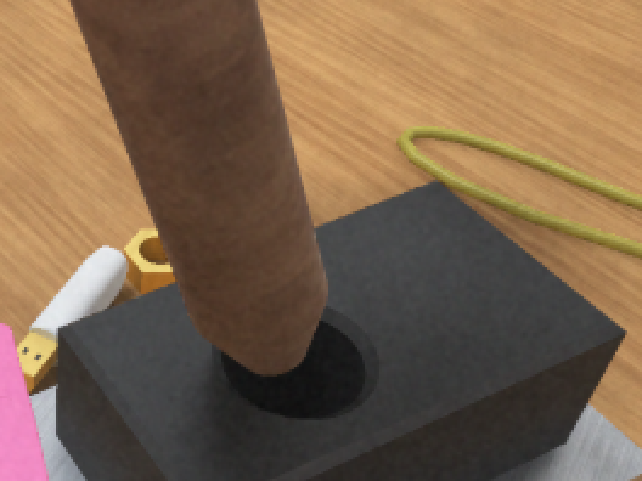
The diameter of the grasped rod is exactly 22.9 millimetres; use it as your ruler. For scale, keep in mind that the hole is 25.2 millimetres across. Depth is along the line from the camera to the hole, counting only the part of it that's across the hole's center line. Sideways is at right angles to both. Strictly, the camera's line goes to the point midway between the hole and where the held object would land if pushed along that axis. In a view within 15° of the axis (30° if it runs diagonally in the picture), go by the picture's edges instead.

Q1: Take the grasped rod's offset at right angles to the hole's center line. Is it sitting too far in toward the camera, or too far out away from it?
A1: Too far in toward the camera
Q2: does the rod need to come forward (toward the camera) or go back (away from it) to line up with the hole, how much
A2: back, 4.4 mm
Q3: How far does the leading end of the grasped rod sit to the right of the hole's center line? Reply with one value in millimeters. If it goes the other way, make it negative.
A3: -3.8
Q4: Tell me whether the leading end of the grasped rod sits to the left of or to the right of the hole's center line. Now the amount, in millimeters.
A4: Left, 3.8 mm
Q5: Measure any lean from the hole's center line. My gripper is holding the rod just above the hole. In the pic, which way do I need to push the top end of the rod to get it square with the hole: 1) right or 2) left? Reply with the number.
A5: 1
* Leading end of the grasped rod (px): [273, 349]
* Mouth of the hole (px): [294, 355]
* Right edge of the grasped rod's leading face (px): [306, 350]
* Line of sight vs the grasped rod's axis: 40.7°
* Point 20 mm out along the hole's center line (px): [313, 277]
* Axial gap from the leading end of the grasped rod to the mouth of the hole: 5.2 mm
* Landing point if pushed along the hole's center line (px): [268, 368]
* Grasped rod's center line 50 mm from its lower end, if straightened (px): [323, 117]
